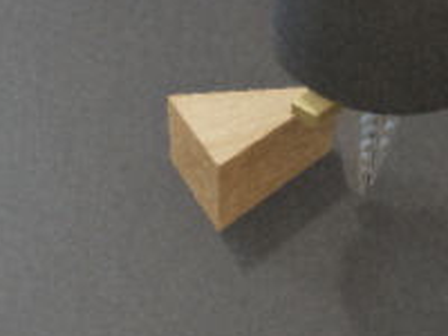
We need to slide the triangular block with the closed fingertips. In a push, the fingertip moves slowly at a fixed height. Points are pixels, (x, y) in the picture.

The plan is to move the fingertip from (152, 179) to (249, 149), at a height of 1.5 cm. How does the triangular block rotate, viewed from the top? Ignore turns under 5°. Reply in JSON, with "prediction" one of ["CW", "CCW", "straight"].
{"prediction": "straight"}
